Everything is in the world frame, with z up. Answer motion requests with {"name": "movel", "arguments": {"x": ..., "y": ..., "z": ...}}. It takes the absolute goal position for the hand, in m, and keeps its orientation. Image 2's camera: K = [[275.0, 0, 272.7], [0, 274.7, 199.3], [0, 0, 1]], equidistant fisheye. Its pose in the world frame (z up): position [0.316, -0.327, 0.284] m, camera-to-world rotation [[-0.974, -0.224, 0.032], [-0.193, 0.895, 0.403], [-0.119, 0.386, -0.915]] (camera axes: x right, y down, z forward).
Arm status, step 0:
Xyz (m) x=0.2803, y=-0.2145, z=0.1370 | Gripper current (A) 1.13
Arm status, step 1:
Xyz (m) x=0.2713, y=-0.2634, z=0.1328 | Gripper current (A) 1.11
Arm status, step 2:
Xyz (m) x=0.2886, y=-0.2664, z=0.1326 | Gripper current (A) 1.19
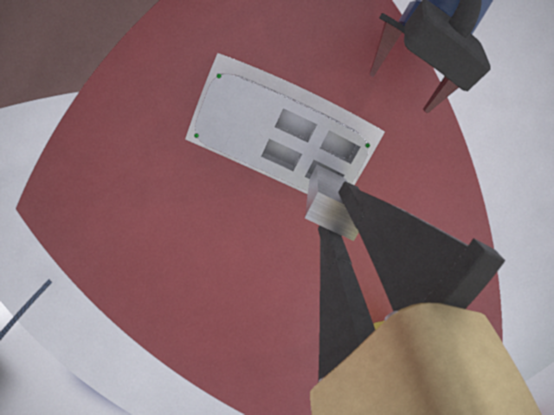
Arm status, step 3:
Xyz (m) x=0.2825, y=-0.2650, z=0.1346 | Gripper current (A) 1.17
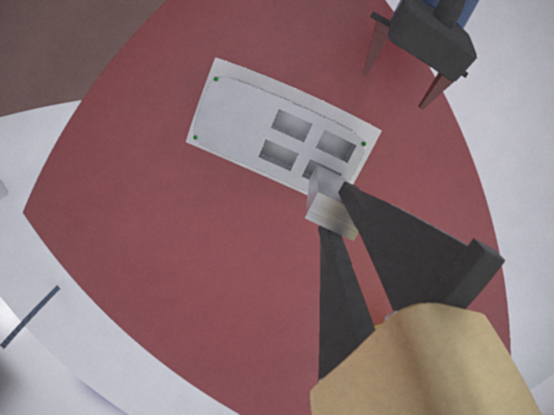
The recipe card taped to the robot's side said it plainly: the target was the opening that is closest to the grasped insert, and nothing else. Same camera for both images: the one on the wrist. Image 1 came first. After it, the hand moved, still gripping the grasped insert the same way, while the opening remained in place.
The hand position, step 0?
x=0.2803, y=-0.2145, z=0.1370
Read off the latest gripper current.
1.17 A
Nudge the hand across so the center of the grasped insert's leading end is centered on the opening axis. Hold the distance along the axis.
{"name": "movel", "arguments": {"x": 0.2884, "y": -0.2663, "z": 0.1346}}
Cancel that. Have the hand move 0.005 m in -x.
{"name": "movel", "arguments": {"x": 0.2775, "y": -0.2650, "z": 0.1346}}
